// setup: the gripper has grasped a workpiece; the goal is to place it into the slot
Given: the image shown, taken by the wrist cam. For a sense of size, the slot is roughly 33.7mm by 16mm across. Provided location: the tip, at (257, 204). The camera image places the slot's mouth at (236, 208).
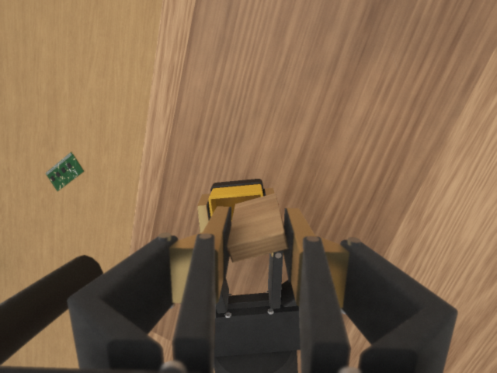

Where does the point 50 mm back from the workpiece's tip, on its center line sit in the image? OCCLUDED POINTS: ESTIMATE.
(257, 238)
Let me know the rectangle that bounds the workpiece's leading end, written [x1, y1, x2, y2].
[237, 194, 277, 214]
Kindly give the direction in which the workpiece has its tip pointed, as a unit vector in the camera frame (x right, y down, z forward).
[0.03, -0.27, 0.96]
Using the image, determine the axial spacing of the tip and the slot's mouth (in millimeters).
8.8 mm
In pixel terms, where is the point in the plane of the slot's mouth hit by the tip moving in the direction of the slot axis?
(256, 200)
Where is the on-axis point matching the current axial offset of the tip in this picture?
(236, 212)
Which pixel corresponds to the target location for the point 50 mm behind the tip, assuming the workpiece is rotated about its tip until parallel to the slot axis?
(260, 237)
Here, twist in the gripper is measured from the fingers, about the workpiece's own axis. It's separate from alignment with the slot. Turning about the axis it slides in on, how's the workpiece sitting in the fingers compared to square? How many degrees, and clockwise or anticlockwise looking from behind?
18 degrees anticlockwise
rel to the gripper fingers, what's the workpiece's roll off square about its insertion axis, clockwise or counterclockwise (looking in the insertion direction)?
counterclockwise
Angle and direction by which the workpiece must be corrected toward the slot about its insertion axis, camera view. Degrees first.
11° clockwise
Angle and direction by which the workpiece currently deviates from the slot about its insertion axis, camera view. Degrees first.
11° counterclockwise
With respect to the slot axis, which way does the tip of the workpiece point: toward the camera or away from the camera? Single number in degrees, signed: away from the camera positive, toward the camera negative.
-1
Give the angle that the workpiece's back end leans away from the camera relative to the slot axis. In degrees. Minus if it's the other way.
1
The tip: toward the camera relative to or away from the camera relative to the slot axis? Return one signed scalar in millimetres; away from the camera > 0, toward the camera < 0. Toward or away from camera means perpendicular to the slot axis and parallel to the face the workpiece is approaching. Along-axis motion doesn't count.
-5.6
